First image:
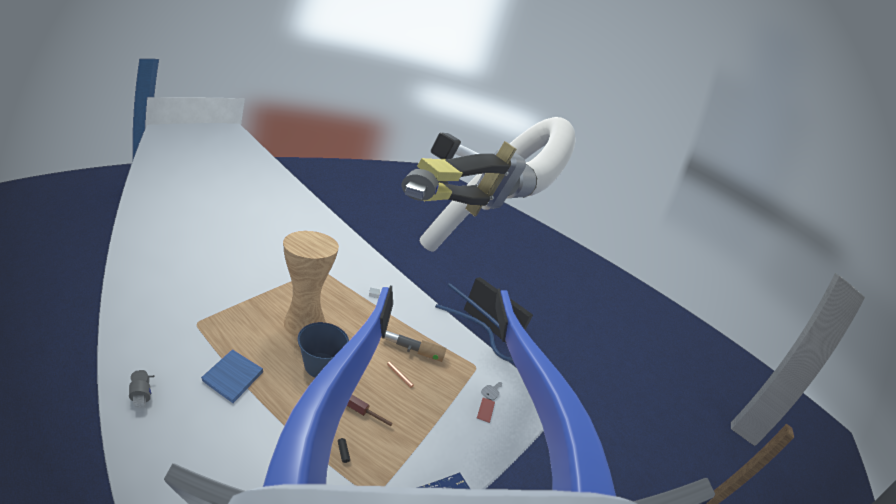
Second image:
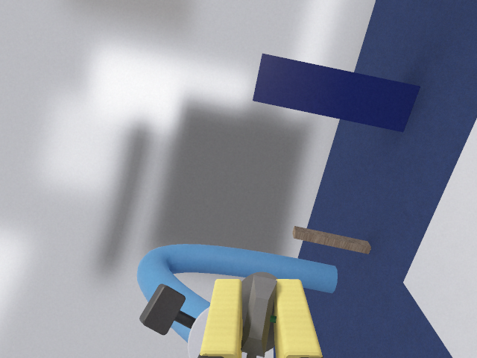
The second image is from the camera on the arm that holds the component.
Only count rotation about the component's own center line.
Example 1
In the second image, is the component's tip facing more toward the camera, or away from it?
away

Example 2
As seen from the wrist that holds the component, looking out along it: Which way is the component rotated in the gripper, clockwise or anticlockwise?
clockwise

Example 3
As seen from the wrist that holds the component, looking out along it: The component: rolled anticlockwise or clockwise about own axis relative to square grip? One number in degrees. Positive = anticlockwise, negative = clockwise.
-12
